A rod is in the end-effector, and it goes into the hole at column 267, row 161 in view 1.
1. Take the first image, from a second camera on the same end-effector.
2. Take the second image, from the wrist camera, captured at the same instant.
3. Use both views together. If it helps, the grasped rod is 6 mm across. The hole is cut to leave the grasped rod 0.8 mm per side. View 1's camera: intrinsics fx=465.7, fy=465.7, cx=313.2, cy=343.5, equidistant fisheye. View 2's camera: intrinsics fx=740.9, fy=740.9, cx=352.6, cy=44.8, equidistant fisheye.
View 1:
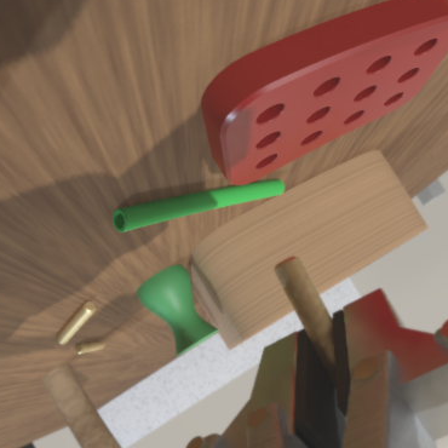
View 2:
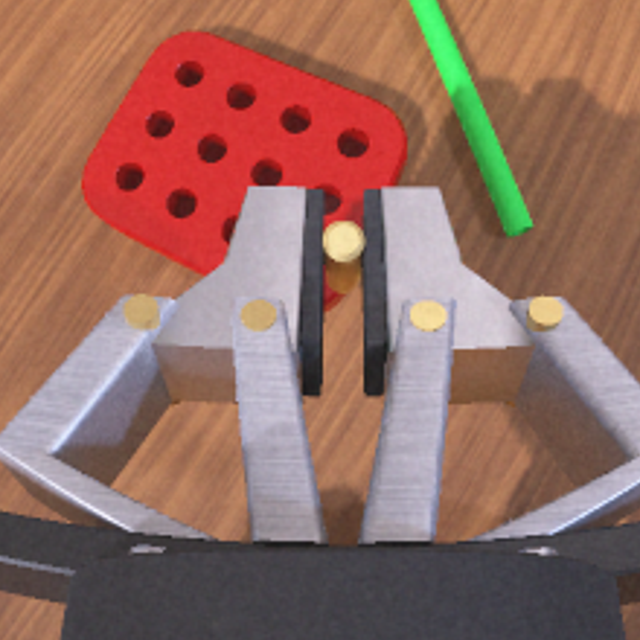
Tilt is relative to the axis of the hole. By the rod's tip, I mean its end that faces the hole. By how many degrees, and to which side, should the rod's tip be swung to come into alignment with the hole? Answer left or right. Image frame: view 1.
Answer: 4 degrees, left
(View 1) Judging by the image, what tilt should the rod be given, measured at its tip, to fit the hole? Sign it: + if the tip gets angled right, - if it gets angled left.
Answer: -4°
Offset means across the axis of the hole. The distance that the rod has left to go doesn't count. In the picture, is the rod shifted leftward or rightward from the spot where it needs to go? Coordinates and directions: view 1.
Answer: It's shifted leftward.
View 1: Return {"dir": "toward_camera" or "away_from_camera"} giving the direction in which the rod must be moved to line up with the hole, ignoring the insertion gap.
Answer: {"dir": "away_from_camera"}
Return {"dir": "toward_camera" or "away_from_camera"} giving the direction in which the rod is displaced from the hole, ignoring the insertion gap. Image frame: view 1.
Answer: {"dir": "toward_camera"}
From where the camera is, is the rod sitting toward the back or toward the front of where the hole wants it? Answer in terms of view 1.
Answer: front
